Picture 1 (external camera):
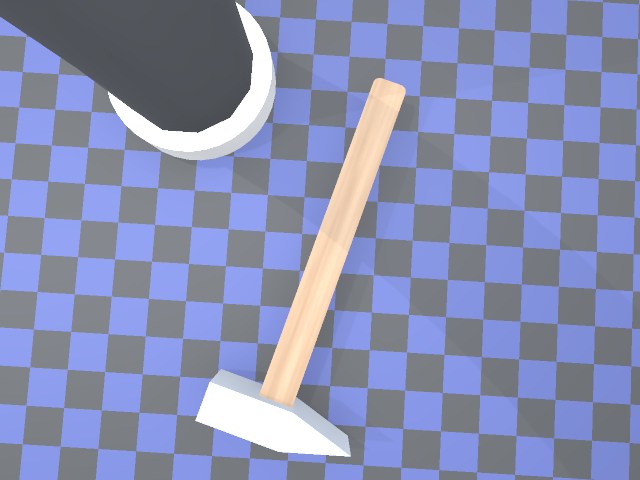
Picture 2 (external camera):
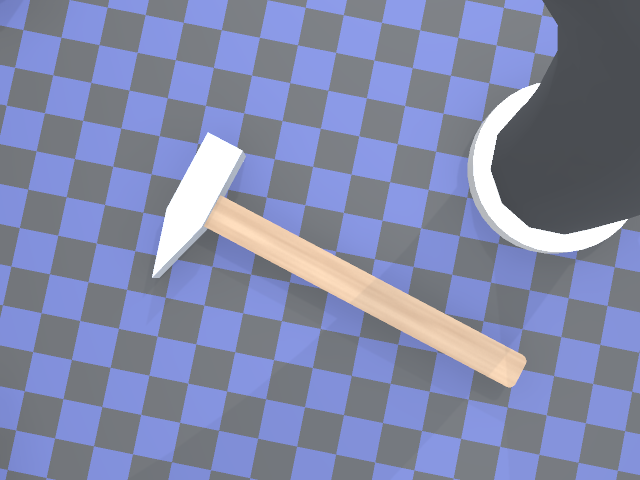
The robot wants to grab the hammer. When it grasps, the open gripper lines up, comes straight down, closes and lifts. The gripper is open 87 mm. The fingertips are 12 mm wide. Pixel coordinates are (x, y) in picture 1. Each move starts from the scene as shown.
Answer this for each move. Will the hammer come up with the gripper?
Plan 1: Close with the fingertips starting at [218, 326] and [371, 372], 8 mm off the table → Yes
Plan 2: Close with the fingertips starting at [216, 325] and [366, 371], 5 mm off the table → Yes
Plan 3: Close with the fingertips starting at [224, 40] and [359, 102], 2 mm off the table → No
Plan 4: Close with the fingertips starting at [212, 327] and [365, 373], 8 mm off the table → Yes
